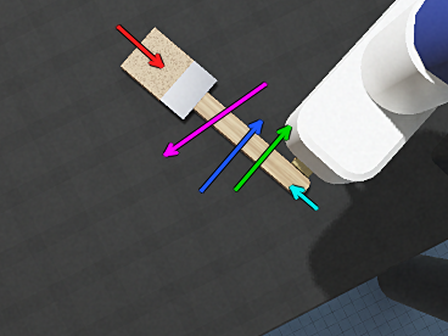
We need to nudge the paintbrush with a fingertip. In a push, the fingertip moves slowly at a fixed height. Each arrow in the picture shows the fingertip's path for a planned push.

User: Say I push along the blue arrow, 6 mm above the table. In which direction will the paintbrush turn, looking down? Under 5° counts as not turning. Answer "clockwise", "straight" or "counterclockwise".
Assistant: counterclockwise
